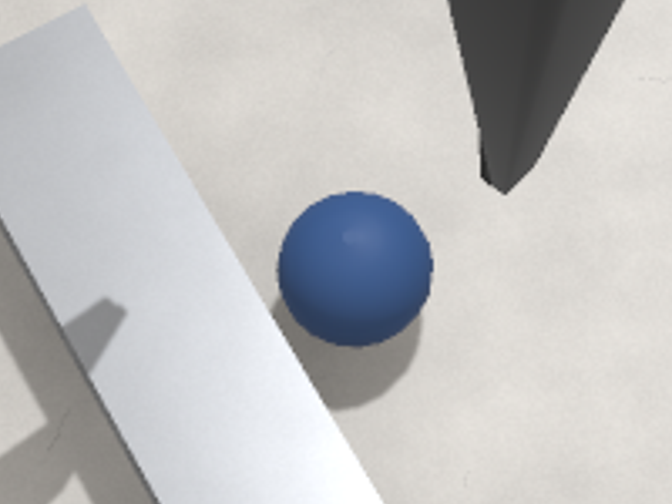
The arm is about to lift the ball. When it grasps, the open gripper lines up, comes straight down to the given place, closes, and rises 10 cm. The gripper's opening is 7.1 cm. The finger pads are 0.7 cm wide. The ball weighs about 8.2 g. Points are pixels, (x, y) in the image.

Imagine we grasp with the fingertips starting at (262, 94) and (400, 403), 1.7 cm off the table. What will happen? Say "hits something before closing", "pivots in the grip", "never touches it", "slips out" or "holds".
holds
